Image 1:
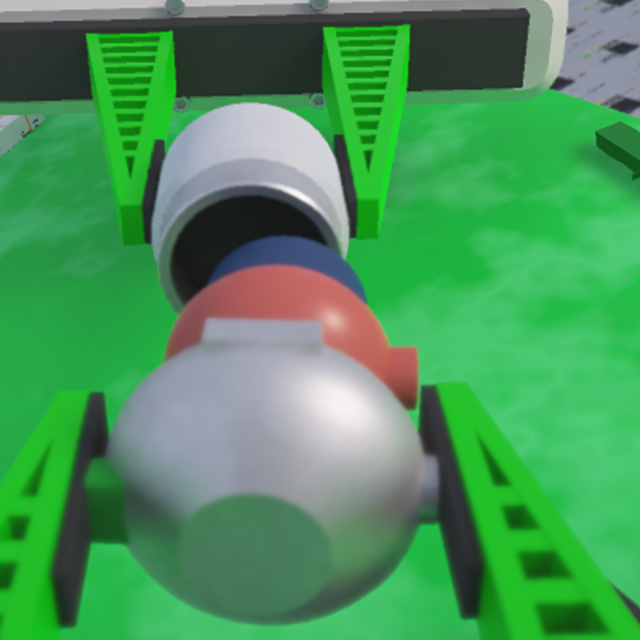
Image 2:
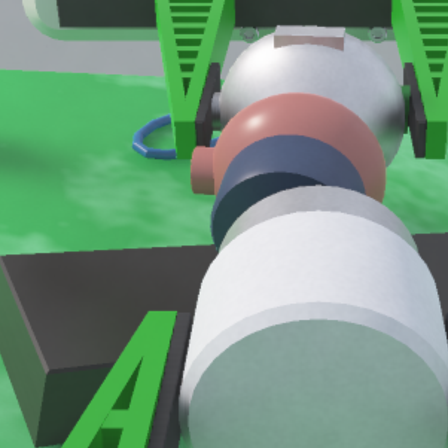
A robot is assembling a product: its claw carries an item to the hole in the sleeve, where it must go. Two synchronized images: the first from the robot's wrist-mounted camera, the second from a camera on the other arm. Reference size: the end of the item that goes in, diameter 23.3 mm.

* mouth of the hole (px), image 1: (250, 268)
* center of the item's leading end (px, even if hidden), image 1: (285, 307)
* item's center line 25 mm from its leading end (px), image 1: (273, 405)
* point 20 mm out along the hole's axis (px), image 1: (251, 340)
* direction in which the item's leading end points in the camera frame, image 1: [0.09, -0.43, 0.90]
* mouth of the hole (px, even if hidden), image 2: (318, 274)
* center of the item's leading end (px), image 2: (285, 235)
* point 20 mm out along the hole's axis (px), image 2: (318, 203)
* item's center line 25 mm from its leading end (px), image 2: (303, 154)
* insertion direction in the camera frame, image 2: [0.00, 0.45, -0.89]
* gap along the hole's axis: 11.0 mm
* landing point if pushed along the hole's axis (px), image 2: (282, 276)
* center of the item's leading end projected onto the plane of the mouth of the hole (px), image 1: (283, 269)

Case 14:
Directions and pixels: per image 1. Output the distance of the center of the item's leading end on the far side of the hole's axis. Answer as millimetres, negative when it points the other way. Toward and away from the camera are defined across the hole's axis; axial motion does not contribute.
0.4

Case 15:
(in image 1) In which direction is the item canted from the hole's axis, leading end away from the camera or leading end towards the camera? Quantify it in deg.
3° away

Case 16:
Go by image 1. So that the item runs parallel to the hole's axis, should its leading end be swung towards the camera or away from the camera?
towards

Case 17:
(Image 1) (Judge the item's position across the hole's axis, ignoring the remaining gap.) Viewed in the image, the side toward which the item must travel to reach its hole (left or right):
Left

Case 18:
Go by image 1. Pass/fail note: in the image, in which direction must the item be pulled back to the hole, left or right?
Left

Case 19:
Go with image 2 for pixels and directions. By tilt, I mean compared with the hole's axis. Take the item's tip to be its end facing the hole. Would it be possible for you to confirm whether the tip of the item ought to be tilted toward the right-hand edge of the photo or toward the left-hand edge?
It ought to be tilted toward the right-hand edge.
